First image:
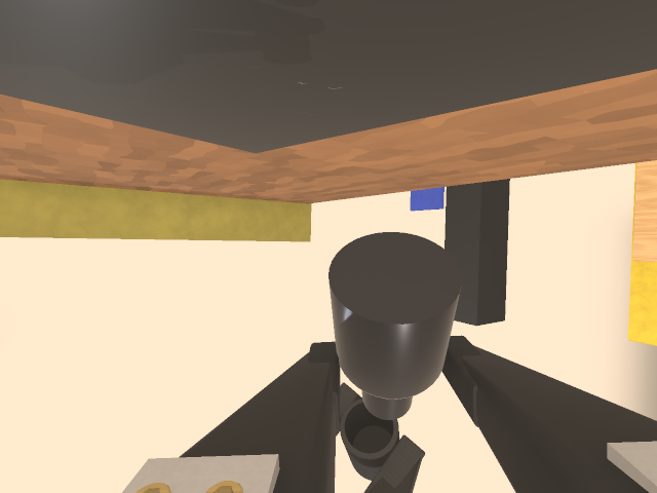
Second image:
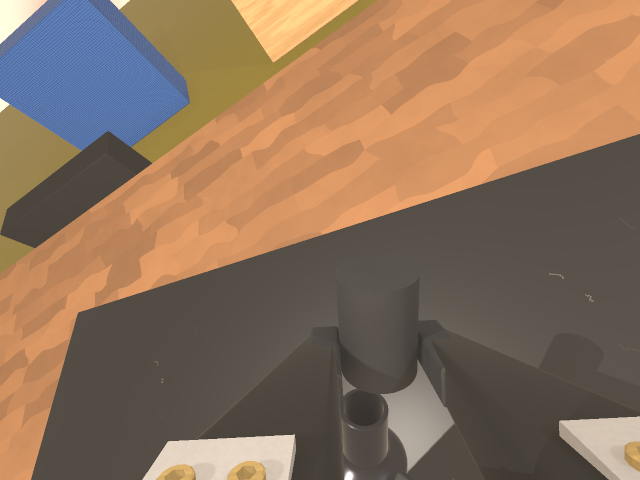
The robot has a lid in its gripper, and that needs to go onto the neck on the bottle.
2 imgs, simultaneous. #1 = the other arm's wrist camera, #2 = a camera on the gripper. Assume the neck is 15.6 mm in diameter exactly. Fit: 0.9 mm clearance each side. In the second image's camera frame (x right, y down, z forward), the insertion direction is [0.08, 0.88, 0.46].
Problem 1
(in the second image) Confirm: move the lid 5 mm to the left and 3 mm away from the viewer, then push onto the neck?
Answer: Not yet. Swing the lid's tail end 7 degrees toward the viewer, pivoting on its leading end. Then make that move, and push it straight on.
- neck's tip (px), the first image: (386, 395)
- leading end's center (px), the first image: (368, 426)
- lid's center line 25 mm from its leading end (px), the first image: (374, 448)
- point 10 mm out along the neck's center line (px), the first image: (386, 411)
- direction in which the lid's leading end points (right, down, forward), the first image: [-0.16, -0.69, -0.70]
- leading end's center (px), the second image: (378, 367)
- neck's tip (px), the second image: (363, 407)
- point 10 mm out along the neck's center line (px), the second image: (362, 385)
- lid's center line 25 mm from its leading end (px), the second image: (376, 287)
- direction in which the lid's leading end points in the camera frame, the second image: [0.07, 0.94, 0.35]
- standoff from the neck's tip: 21 mm
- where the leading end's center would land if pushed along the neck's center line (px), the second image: (378, 417)
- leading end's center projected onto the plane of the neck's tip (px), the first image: (368, 395)
